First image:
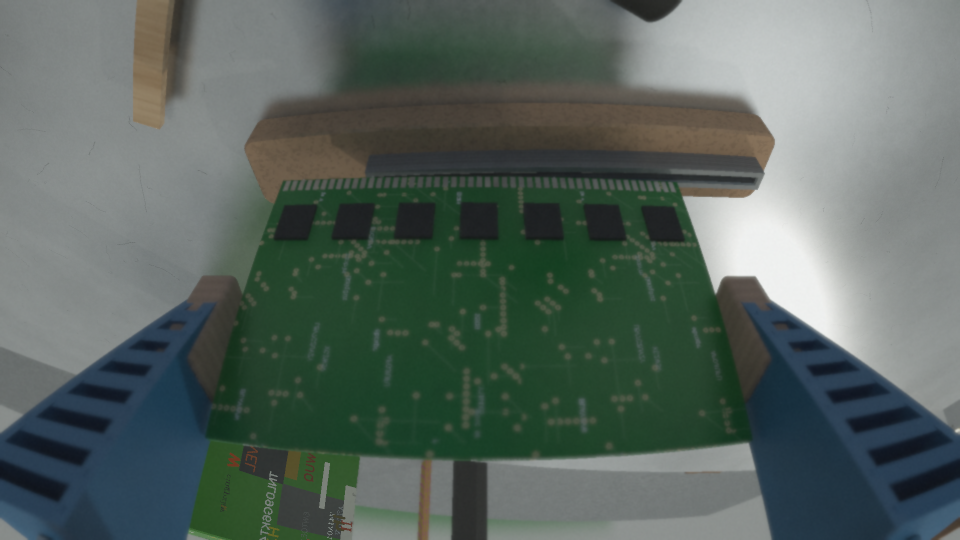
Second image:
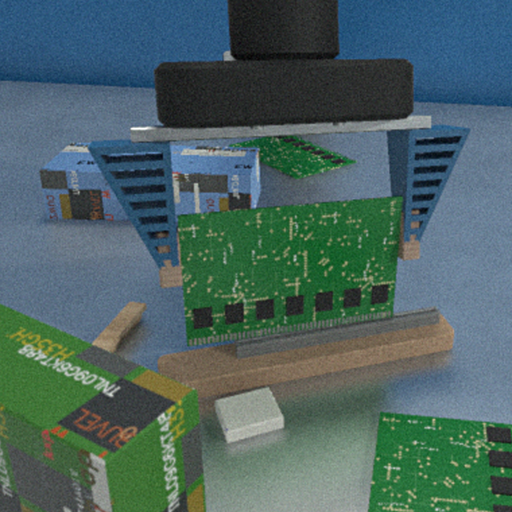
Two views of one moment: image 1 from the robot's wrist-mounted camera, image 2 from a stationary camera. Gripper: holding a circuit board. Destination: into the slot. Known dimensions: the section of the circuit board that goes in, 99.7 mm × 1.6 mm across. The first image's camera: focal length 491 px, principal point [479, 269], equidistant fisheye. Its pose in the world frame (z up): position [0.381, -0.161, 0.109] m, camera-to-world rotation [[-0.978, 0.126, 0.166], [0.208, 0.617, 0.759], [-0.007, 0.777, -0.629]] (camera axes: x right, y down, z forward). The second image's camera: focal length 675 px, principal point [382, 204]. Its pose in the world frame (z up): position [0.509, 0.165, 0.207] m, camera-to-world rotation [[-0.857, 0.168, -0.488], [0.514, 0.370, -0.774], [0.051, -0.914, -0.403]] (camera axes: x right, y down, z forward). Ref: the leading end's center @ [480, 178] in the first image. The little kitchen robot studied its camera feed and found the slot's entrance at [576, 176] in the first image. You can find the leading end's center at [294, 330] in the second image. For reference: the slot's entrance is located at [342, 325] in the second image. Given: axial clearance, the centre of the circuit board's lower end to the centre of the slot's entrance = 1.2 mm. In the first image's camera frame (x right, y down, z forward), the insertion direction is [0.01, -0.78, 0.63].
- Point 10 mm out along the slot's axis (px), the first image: [582, 204]
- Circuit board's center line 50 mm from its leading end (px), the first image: [478, 369]
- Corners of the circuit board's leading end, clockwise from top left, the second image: [192, 344], [386, 315], [387, 317], [193, 346]
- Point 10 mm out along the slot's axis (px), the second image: [342, 307]
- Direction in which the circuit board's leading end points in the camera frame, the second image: [-0.06, 0.90, 0.43]
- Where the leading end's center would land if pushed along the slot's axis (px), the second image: [294, 332]
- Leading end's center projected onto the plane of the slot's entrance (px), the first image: [480, 175]
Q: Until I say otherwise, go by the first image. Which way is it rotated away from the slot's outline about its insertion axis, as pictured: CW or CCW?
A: CW
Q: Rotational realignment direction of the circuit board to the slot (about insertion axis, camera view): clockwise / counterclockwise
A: counterclockwise
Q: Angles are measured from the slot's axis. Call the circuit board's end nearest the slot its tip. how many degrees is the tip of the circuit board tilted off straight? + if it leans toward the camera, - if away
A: +2°
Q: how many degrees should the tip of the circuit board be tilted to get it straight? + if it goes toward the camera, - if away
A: -2°
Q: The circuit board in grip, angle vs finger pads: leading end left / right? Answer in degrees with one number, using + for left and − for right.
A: 0
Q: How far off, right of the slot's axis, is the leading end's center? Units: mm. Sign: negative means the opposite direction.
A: -23.6
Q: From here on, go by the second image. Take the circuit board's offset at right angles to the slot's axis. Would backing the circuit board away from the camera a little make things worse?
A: No
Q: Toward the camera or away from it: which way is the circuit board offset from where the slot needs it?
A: Toward
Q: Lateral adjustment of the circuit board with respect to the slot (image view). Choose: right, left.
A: Right
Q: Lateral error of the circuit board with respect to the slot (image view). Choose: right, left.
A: Left
